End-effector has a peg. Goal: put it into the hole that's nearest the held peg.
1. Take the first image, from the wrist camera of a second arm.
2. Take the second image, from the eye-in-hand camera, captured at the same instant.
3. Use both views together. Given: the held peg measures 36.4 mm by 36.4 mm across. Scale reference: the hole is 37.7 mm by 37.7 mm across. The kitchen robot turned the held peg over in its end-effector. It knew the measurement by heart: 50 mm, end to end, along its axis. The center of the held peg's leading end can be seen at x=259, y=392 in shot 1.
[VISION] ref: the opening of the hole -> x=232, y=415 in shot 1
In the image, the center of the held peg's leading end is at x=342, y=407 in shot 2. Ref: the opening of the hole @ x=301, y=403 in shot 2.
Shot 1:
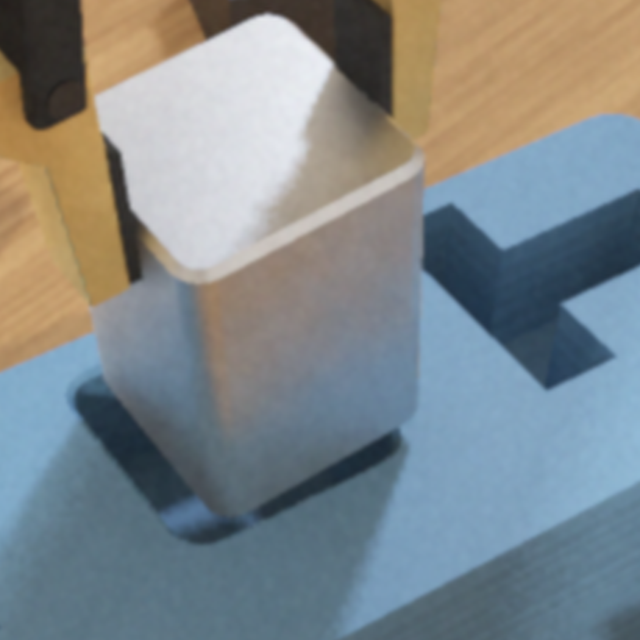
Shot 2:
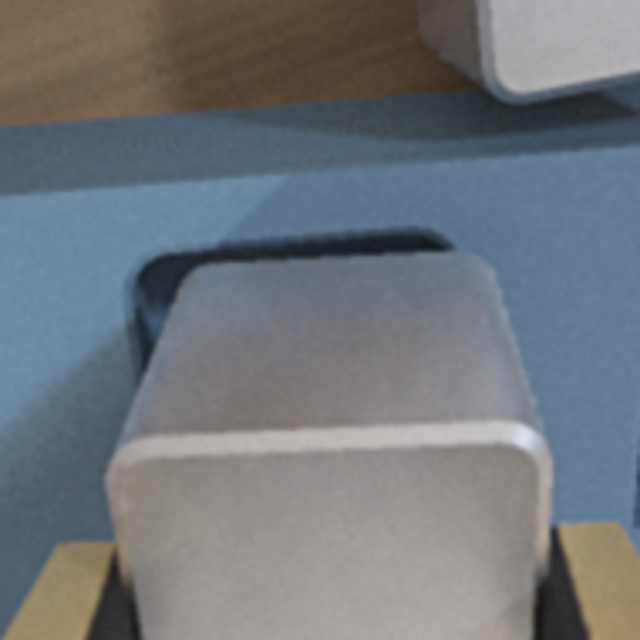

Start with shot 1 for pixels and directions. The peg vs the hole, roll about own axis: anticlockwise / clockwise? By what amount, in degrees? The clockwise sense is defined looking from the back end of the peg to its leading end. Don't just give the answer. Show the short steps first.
Across its leading end, its midline runs from x=163, y=445 to x=353, y=341
Matched to the hole, that would run from x=163, y=445 to x=353, y=341
So it's rolled about 0°
So: 0°
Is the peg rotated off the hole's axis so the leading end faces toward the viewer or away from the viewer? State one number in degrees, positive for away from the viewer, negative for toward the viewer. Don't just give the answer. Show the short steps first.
Leading end at x=259, y=392
50 mm back along its center line: x=234, y=135
If it were straight, that would be at x=265, y=114
The difference has a component of 19.9 px toward the viewer
At about 5.04 px/mm, that's 19.9 / 5.04 = 3.9 mm
Its back end leans asin(3.9 / 50) = 4° that way, so its leading end points away from the viewer
So: 4
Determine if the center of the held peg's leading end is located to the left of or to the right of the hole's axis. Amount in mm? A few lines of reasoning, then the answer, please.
Leading end at x=259, y=392, hole at x=232, y=415
Gap along the axis ≈ 2.3 mm
Pushed straight in, it lands at x=259, y=403
Its miss has a component of 27.0 px to the right
Scale that way ≈ 6.66 px/mm
Offset = 27.0 / 6.66 = 4.1 mm
So: Right, 4.1 mm
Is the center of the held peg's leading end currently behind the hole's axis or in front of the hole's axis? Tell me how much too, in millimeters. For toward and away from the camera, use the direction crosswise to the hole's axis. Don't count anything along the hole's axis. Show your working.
Shot 1: leading end at x=259, y=392, hole at x=232, y=415
Shot 2: leading end at x=342, y=407, hole at x=301, y=403
Let g be the gap along the axis, d the offset away from shot 1's camera, and s the offset to the right in shot 1
s ≈ 4.0 mm
In shot 1 it looks 3.4 mm out along the axis: 0.69 g + 0.73 d - 0.01 s = 3.4
In shot 2 it looks 1.4 mm out along the axis: 0.35 g - 0.72 d + 0.6 s = 1.4
Solving: g = 2.3 mm, d = 2.5 mm
So: Behind, 2.5 mm
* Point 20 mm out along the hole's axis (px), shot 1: x=232, y=316
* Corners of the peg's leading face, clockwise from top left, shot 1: x=104, y=373, x=291, y=274, x=419, y=412, x=225, y=522
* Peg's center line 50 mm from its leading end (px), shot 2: x=335, y=630
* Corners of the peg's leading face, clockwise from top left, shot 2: x=186, y=273, x=485, y=257, x=480, y=526, x=218, y=537
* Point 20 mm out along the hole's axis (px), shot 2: x=313, y=468
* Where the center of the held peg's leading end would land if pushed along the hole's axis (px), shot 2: x=340, y=400
